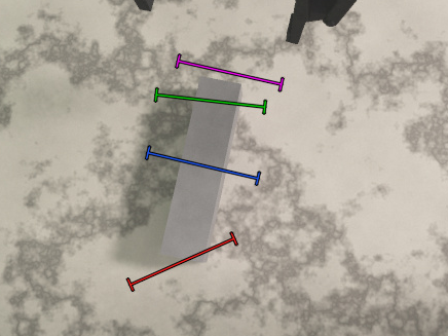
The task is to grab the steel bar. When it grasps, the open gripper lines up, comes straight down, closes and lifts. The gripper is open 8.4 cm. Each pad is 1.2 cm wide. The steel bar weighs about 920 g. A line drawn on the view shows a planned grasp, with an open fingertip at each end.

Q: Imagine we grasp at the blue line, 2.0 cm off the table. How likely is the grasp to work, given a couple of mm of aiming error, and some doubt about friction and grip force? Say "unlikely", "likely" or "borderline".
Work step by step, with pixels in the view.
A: Open fingertips: [148, 152] and [257, 178]
Way in: clear.
The fingers overlap it by 0.8 cm from their tips.
Width at the pads: 3.1 cm
Once gripped, the pads press on it head-on.
Weight: about 920 g
Center of mass: [203, 169], 0.3 cm horizontally from the middle of where it's gripped
The pads can hold that.
Answer: likely
